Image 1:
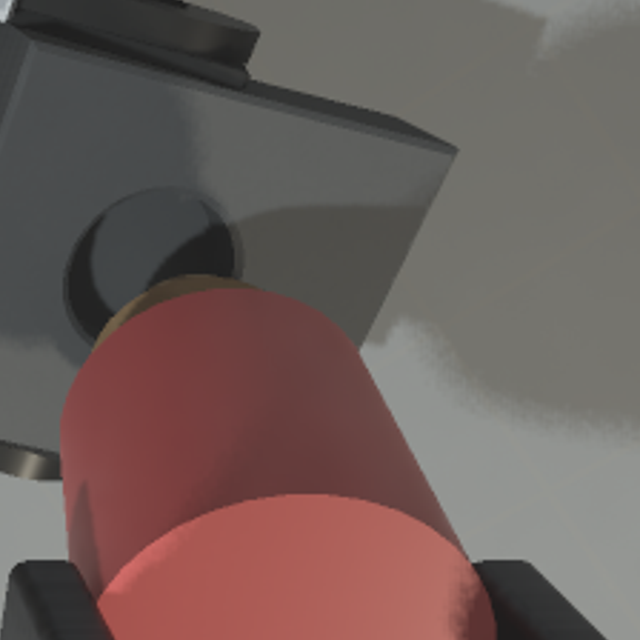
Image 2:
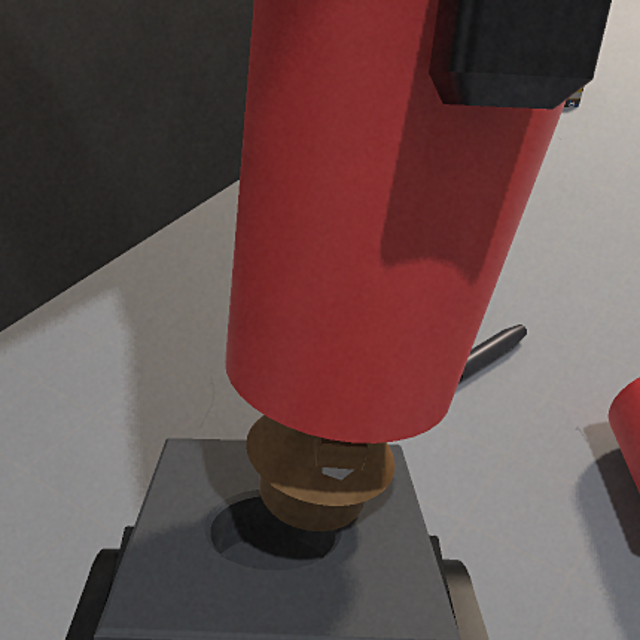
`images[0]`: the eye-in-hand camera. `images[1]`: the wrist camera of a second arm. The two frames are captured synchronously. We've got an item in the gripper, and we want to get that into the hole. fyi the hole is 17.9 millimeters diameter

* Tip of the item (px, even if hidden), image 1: (187, 339)
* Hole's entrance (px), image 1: (153, 276)
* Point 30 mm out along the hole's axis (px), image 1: (251, 375)
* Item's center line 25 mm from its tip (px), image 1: (217, 444)
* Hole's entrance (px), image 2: (273, 525)
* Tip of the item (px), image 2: (310, 494)
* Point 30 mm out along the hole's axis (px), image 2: (277, 322)
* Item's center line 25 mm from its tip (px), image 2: (343, 349)
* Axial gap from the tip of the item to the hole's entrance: 2 mm
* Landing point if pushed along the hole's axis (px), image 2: (310, 504)
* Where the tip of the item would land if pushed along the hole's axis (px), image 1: (182, 334)

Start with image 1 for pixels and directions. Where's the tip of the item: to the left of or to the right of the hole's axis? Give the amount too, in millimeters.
4 mm right

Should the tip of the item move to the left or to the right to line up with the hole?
Left

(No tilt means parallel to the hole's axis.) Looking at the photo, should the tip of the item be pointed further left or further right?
It should be pointed further left.

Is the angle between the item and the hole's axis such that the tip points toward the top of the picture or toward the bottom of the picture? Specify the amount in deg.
4° up

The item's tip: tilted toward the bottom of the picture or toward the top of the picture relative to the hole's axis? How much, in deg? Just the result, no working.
4° up

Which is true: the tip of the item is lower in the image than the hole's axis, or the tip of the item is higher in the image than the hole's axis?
Lower

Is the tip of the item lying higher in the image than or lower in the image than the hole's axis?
Lower

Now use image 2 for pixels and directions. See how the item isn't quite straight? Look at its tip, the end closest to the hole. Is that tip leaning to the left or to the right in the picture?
Left

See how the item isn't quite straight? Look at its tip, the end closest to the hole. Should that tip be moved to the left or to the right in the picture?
Right

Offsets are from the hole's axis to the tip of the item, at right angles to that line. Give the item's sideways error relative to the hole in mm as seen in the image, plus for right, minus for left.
+5 mm

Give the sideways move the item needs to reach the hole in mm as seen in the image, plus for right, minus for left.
-5 mm
